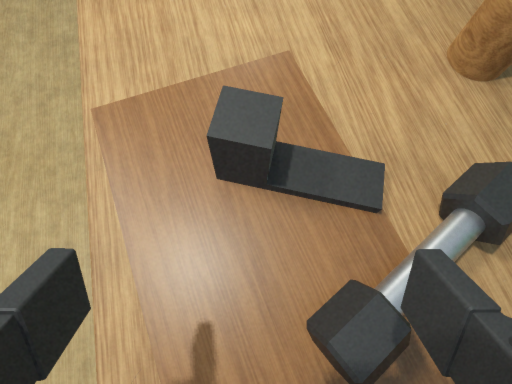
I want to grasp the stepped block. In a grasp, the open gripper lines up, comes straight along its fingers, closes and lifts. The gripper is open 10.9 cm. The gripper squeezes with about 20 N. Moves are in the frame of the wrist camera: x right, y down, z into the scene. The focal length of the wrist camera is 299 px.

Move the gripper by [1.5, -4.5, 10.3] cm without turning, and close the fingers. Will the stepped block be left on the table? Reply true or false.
true

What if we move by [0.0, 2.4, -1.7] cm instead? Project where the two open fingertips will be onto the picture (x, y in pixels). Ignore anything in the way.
[49, 383] and [436, 380]

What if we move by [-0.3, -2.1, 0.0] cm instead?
[74, 218] and [397, 219]
